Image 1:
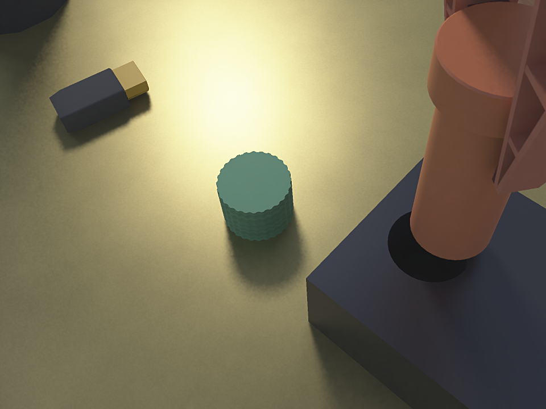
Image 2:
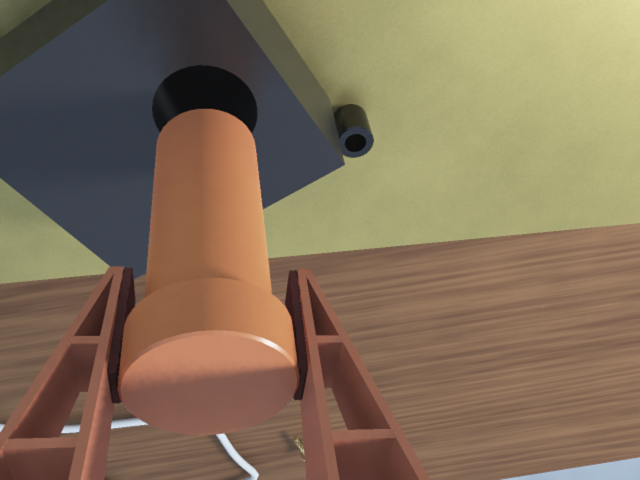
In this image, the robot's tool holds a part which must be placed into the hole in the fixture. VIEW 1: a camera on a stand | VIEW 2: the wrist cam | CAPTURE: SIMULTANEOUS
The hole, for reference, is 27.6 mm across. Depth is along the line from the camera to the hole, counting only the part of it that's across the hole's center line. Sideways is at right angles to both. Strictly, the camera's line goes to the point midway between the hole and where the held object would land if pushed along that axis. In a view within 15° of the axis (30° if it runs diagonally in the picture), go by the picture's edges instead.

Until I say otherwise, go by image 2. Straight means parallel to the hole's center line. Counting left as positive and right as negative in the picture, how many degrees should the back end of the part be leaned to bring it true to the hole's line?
2°

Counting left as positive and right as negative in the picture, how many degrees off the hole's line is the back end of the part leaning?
-2°

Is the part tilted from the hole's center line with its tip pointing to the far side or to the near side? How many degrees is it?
Near side, 1°

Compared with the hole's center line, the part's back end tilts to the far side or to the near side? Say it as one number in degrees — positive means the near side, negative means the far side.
-1

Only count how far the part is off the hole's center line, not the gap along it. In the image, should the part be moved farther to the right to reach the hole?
No

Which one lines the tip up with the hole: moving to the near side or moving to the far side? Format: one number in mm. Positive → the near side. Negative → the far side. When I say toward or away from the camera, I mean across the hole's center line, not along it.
5.4

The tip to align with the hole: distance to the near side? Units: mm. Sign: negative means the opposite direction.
5.4
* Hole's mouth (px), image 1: (429, 244)
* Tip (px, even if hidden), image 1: (449, 228)
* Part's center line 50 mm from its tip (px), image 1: (484, 123)
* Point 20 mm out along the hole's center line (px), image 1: (439, 212)
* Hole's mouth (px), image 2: (205, 113)
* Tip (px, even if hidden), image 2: (206, 146)
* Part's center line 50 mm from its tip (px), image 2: (209, 286)
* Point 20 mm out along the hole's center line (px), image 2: (203, 156)
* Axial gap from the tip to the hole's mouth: 7.7 mm
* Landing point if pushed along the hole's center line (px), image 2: (207, 130)
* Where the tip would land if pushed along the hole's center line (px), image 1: (445, 240)
